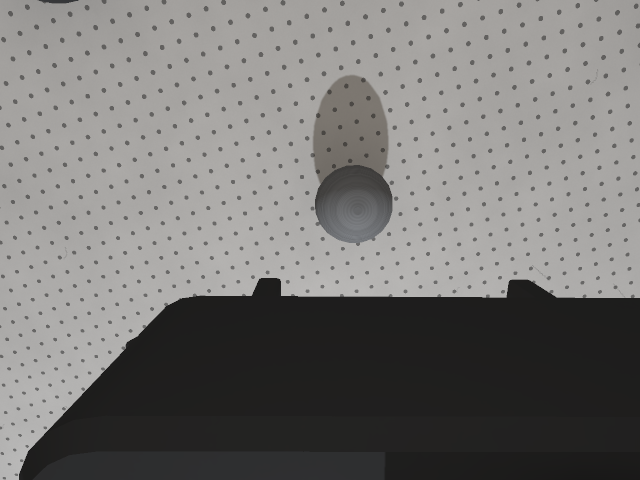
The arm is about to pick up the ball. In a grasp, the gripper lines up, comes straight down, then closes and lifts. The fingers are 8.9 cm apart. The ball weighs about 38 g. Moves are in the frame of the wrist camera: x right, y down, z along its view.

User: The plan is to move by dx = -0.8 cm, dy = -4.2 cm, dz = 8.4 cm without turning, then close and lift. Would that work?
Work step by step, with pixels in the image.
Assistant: Open fingertips: (282, 205) and (425, 206)
Their height above the table: 3.0 cm
Way in: clear.
The fingers overlap it by 1.9 cm from their tips.
Width at the pads: 4.7 cm
Once gripped, the pads press on it about 10° from head-on.
Weight: about 38 g
Center of mass: (353, 204), 0.0 cm horizontally from the middle of where it's gripped
The pads can hold that.
Answer: Yes
